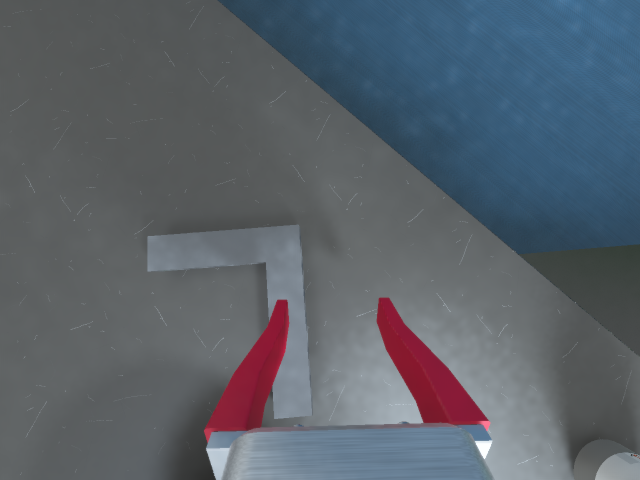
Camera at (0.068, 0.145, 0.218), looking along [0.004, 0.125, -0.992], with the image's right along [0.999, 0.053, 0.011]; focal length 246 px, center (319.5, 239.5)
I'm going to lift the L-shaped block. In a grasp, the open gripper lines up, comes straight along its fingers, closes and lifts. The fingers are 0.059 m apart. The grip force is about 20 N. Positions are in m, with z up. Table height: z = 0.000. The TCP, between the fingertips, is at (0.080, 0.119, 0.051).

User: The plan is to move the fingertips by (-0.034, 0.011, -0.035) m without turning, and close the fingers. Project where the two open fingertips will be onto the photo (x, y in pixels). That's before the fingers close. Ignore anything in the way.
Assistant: (252, 288) and (325, 286)

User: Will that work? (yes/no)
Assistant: yes

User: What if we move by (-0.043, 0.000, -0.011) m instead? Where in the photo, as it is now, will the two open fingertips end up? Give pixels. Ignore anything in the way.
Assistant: (229, 306) and (312, 304)

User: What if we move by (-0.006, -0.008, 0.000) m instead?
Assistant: (278, 324) and (368, 322)
